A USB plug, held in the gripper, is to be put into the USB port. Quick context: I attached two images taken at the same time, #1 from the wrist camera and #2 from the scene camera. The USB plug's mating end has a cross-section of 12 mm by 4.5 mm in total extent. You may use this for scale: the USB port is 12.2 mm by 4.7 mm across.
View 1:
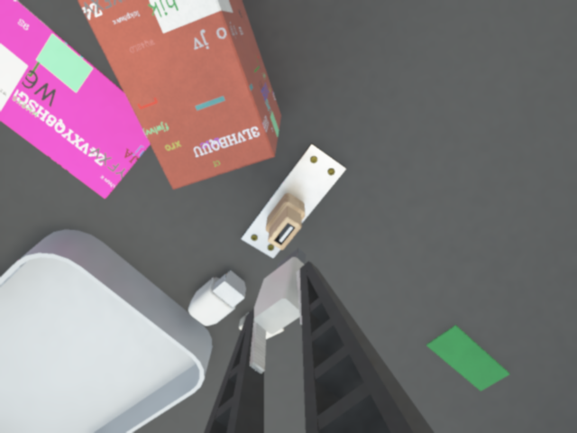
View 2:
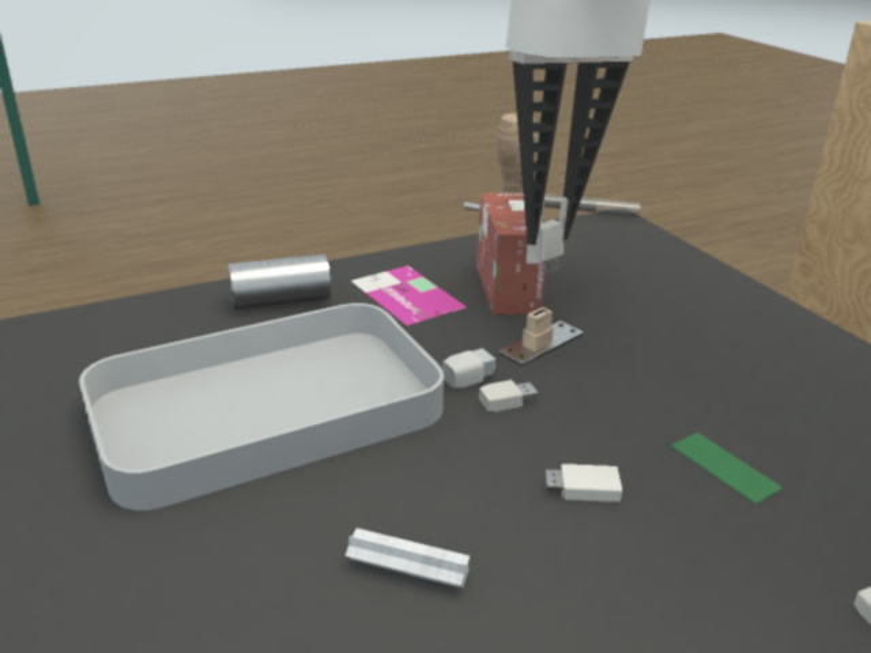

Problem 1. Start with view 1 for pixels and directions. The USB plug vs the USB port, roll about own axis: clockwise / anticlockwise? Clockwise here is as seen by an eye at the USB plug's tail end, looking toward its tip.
Clockwise
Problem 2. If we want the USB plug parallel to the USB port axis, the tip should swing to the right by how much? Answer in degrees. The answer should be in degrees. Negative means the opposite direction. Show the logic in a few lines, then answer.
Tip at [292, 259]
30 mm back along its center line: [279, 307]
If it were straight, that would be at [291, 307]
The difference has a component of 11.4 px to the left
At about 2.96 px/mm, that's 11.4 / 2.96 = 3.9 mm
Its tail end leans asin(3.9 / 30) = 7° that way, so its tip points to the right
Answer: -7
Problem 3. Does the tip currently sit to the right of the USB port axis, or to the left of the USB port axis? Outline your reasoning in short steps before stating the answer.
Tip at [292, 259], USB port at [284, 234]
Gap along the axis ≈ 30.0 mm
Pushed straight in, it lands at [292, 225]
Its miss has a component of 7.9 px to the right
Scale that way ≈ 2.09 px/mm
Offset = 7.9 / 2.09 = 3.8 mm
Answer: Right
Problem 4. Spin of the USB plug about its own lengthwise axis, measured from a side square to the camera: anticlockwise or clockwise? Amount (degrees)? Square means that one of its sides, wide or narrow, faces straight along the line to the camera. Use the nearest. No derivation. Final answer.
34 degrees clockwise
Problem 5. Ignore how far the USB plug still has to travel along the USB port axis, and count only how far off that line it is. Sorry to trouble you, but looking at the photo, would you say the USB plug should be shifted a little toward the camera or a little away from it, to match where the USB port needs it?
away
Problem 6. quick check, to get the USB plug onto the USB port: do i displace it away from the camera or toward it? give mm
away from the camera, 5.1 mm
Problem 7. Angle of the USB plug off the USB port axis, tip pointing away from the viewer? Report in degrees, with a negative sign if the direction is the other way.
-1
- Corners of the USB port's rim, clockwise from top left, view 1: [287, 222], [295, 227], [281, 245], [273, 240]
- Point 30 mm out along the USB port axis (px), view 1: [282, 269]
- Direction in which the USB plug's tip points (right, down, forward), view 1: [0.15, -0.46, 0.88]
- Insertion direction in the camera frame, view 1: [0.02, -0.45, 0.89]
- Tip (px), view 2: [550, 271]
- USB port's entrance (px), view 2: [540, 312]
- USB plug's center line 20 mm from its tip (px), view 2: [548, 244]
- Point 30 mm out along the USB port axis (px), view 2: [543, 274]
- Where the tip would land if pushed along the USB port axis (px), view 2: [546, 310]
